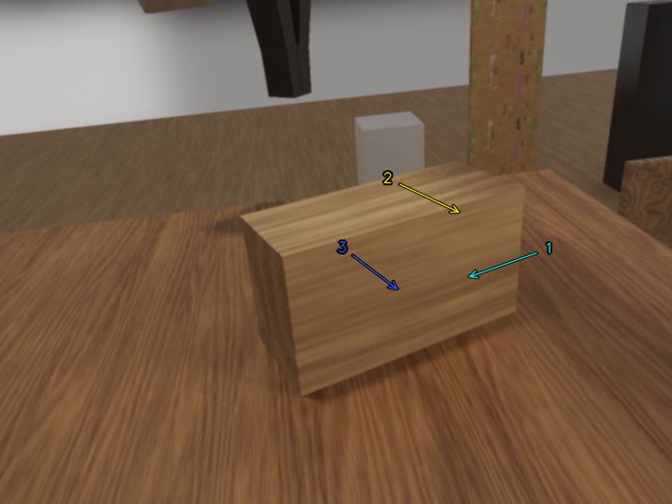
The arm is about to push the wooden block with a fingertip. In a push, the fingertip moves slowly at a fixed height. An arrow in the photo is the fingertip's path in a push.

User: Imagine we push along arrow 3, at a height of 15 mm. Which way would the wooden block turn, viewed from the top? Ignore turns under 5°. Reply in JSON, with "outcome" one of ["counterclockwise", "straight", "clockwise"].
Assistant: {"outcome": "clockwise"}

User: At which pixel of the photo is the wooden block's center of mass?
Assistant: (386, 266)

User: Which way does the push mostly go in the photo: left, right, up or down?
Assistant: right

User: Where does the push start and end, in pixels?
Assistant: From (352, 255) to (396, 288)
